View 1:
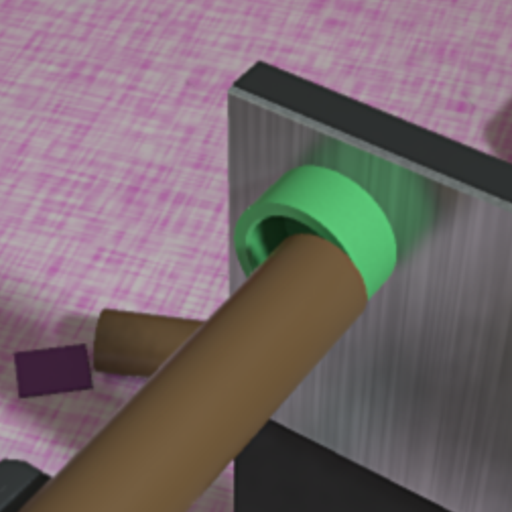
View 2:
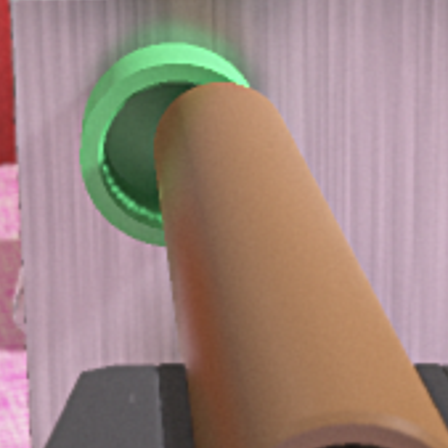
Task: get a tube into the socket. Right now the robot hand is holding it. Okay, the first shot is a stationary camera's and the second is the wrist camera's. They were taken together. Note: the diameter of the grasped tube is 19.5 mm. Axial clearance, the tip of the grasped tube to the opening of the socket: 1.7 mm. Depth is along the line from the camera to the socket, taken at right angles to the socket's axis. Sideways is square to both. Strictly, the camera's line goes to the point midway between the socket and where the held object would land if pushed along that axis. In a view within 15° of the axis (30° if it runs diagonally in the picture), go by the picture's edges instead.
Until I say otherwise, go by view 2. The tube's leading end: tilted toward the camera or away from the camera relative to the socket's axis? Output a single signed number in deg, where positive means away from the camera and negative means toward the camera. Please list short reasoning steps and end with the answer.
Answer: Leading end at [221, 147]
50 mm back along its center line: [271, 306]
If it were straight, that would be at [267, 305]
The difference has a component of 2.6 px away from the camera
At about 9.36 px/mm, that's 2.6 / 9.36 = 0.3 mm
Its back end leans asin(0.3 / 50) = 0° that way
So: 0
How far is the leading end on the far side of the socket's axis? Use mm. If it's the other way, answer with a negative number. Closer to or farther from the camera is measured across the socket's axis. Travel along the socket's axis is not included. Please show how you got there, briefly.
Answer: View 2: leading end at [221, 147], socket at [175, 156]
View 1: leading end at [321, 279], socket at [296, 267]
Let g be the gap along the axis, d the offset away from view 2's camera, and s the offset to the right in view 2
s ≈ 6.7 mm
In view 2 it looks -0.2 mm out along the axis: 0.32 g + 0.94 d - 0.06 s = -0.2
In view 1 it looks -1.6 mm out along the axis: 0.78 g + 0.47 d - 0.41 s = -1.6
Solving: g = 1.7 mm, d = -0.4 mm
So: -0.4
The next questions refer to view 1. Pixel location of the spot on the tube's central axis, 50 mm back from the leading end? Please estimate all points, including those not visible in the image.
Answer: [158, 454]
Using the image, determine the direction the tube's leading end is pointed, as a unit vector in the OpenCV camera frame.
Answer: [0.54, -0.62, 0.57]
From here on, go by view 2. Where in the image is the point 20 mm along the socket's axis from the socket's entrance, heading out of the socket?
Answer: [184, 207]
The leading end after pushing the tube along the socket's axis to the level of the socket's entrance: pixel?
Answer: [220, 144]
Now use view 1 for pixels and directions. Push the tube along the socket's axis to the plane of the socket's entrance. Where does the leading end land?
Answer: [326, 273]
